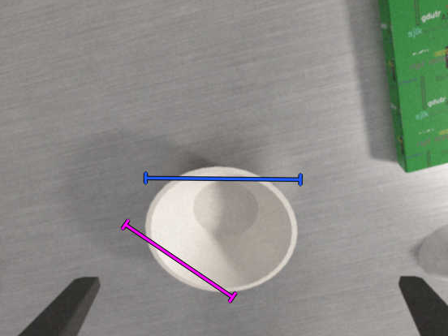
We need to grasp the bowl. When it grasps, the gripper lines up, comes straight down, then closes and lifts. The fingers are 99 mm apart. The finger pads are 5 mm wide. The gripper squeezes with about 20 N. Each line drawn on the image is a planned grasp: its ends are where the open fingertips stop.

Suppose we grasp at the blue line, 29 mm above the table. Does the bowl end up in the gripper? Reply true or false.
false
